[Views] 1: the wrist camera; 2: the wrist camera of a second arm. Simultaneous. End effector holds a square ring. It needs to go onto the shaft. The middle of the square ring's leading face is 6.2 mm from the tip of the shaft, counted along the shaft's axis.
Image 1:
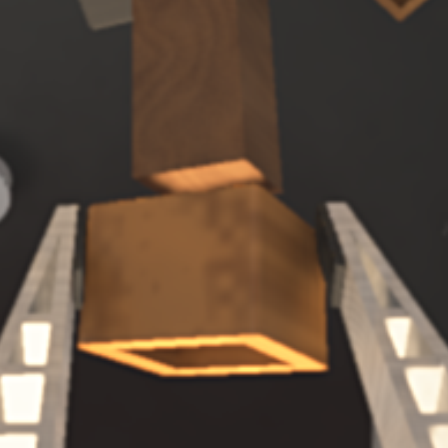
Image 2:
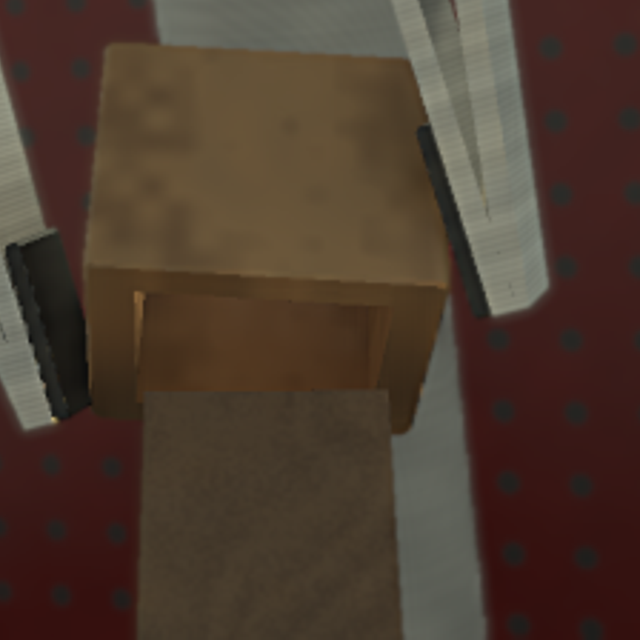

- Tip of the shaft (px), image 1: (210, 185)
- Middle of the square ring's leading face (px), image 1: (209, 221)
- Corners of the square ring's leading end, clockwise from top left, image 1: (85, 204), (258, 182), (324, 236), (170, 251)
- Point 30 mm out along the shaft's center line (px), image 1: (218, 392)
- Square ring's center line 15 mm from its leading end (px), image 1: (207, 324)
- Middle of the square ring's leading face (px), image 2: (258, 357)
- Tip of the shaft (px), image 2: (267, 446)
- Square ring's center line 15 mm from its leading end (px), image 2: (264, 188)
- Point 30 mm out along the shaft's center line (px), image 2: (262, 124)
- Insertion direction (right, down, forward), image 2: [-0.01, 0.76, -0.65]
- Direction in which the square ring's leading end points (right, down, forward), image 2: [-0.05, 0.79, -0.61]
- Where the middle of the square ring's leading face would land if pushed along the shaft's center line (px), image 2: (259, 432)
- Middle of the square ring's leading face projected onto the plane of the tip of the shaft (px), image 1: (207, 180)
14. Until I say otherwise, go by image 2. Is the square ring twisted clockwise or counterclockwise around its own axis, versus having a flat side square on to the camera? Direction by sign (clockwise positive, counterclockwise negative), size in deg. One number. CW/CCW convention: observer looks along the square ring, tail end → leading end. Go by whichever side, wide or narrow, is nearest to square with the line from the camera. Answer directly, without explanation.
-2
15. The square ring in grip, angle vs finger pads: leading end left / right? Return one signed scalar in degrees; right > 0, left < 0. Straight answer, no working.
-3
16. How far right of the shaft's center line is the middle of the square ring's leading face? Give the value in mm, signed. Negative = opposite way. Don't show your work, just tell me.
-1
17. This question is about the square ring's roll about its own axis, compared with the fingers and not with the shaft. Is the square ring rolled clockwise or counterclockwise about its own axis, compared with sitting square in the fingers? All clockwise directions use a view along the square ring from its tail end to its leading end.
Counterclockwise
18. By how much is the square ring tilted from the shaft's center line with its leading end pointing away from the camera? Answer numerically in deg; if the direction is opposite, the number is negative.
3
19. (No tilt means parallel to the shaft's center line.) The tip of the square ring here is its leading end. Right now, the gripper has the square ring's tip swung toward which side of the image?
Left
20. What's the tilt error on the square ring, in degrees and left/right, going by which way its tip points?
2° left
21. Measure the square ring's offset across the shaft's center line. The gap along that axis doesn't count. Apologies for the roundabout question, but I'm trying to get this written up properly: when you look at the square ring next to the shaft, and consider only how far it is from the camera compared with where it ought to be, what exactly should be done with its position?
Move it farther from the camera
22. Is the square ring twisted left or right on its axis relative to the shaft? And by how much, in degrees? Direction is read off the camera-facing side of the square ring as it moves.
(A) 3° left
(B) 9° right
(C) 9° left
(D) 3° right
D
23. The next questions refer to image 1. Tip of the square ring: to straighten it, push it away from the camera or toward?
Toward
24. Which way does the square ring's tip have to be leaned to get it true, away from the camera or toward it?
Toward
